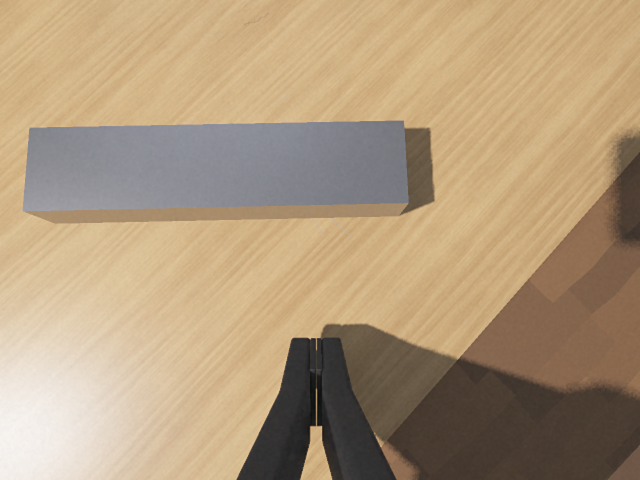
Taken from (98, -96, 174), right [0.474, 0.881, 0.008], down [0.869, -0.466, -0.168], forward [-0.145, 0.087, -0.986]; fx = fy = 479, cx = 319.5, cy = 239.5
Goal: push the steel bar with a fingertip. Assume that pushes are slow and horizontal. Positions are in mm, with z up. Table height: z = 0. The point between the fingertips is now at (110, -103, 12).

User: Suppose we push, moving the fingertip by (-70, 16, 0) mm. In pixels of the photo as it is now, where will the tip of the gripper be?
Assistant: (263, 161)

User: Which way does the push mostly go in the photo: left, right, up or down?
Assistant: up

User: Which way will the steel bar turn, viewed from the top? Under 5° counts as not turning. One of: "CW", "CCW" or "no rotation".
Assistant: CCW

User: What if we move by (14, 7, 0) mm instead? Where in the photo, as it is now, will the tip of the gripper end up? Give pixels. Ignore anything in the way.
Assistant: (355, 392)

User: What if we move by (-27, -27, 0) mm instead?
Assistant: (205, 332)

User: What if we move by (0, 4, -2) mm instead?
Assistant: (327, 358)

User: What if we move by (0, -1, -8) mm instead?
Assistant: (313, 364)
